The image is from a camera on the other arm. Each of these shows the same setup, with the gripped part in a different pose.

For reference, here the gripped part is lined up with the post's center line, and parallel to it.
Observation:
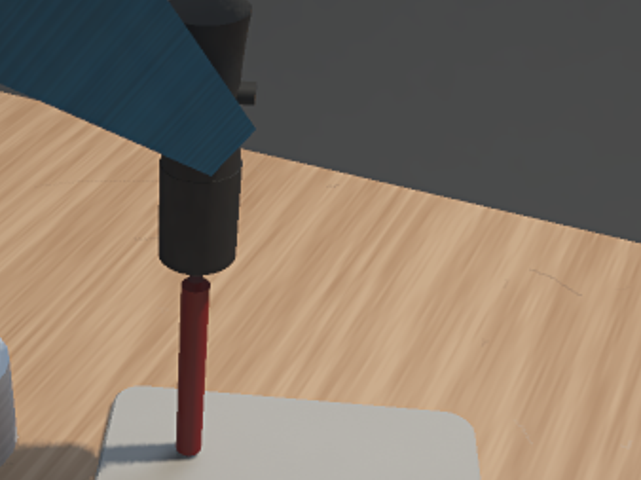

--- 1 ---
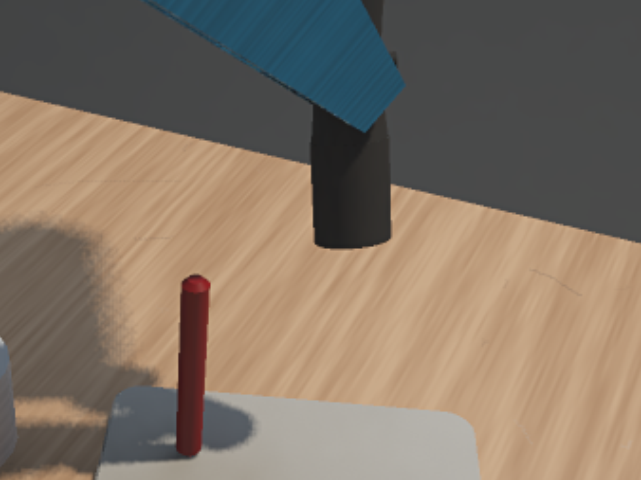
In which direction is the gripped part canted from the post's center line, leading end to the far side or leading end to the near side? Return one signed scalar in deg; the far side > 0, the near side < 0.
-20

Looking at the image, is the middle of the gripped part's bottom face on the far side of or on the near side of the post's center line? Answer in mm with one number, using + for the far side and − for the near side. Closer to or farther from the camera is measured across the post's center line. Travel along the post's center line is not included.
14
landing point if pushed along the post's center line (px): (350, 252)

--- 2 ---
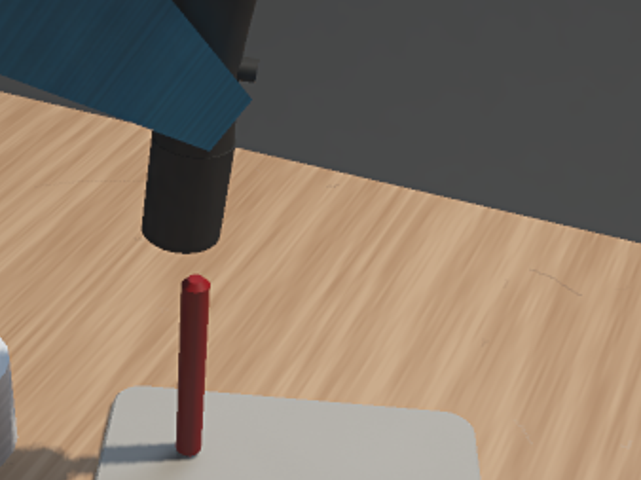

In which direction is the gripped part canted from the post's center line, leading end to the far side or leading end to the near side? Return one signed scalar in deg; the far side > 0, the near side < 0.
0

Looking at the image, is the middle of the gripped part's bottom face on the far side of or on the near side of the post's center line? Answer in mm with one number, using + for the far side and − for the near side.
-1
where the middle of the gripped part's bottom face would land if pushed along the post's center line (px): (179, 281)

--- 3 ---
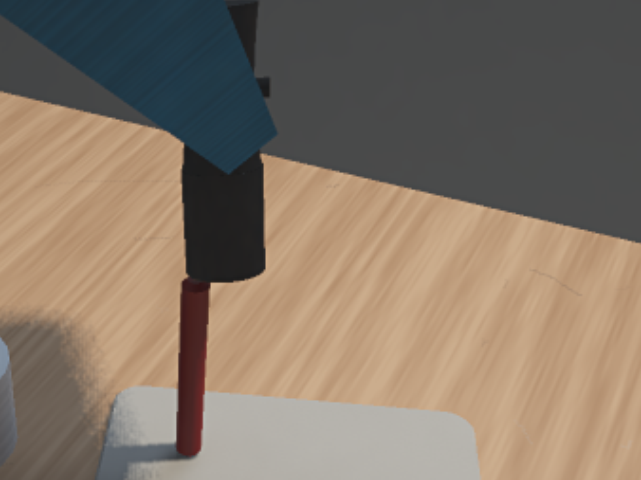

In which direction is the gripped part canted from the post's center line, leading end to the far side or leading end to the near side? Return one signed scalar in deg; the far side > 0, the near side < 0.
-17

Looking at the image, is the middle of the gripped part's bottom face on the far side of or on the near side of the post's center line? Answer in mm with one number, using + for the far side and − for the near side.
-4
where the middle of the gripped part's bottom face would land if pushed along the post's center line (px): (224, 292)

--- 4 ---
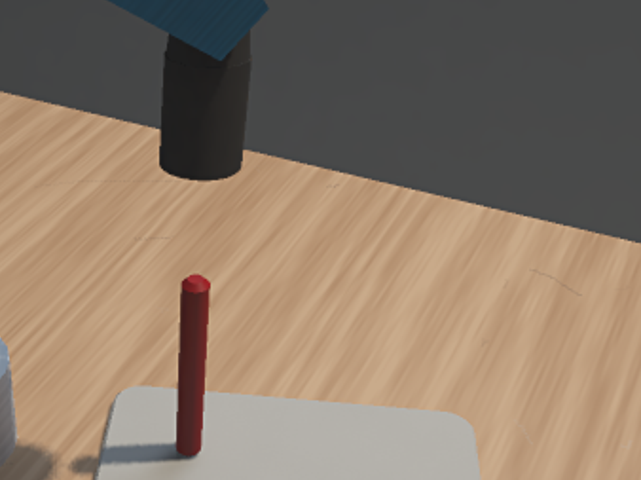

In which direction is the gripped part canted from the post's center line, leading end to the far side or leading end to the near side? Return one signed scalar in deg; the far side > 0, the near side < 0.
-7

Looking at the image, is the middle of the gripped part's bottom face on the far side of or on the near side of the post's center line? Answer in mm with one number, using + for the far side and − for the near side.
0
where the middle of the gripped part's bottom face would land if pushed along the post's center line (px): (195, 278)

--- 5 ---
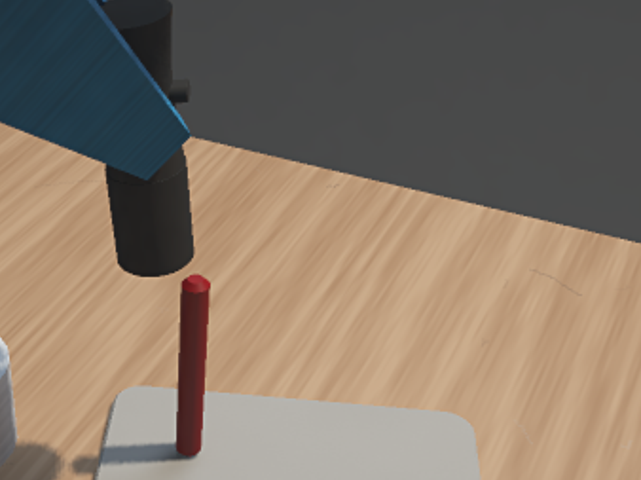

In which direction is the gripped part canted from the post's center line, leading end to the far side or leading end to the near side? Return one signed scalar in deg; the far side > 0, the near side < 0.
-1
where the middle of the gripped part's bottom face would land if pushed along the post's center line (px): (155, 279)

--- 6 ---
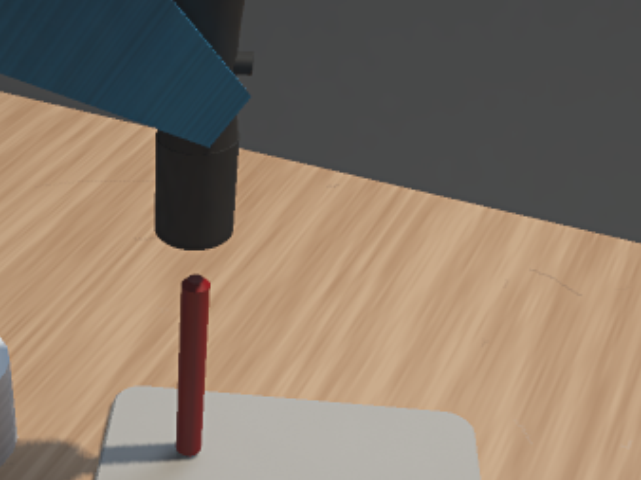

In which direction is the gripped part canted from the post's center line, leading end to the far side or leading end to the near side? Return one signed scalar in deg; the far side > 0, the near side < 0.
0

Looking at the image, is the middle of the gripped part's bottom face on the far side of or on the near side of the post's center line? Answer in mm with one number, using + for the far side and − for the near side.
1
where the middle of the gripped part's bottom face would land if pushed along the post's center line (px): (191, 275)
